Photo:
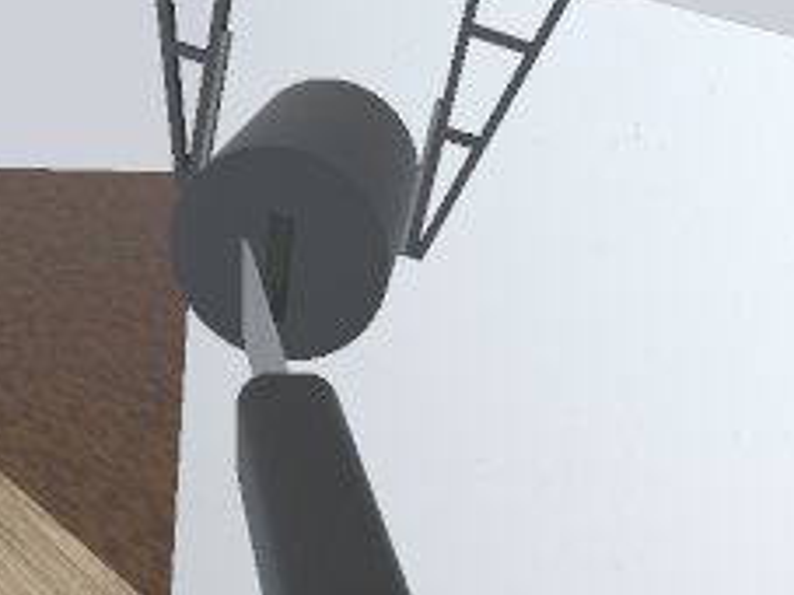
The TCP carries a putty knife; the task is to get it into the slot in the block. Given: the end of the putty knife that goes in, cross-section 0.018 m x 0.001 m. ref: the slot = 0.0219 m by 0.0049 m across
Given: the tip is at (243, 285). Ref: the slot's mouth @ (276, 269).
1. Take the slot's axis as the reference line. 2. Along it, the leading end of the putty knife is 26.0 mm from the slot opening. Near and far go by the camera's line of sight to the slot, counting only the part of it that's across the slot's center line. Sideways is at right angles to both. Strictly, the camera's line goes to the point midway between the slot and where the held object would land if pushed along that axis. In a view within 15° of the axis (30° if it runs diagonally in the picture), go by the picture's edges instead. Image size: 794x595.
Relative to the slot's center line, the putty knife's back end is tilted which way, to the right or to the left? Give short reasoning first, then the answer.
Tip at (243, 285)
50 mm back along its center line: (278, 407)
If it were straight, that would be at (179, 385)
The difference has a component of 96.1 px to the right
At about 6.99 px/mm, that's 96.1 / 6.99 = 13.7 mm
Its back end leans asin(13.7 / 50) = 16° that way, so its tip points to the left
Final answer: right

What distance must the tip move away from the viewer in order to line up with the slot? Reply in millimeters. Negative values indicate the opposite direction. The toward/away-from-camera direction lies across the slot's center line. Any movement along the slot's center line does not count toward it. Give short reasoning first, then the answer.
Tip at (243, 285), slot at (276, 269)
Gap along the axis ≈ 26.0 mm
Pushed straight in, it lands at (268, 246)
Its miss has a component of 15.3 px toward the viewer
Scale that way ≈ 4.73 px/mm
Offset = 15.3 / 4.73 = 3.2 mm
Final answer: +3.2
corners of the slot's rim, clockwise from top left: (269, 213), (294, 218), (284, 323), (260, 319)
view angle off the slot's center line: 20°
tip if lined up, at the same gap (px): (252, 310)
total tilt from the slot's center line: 17°
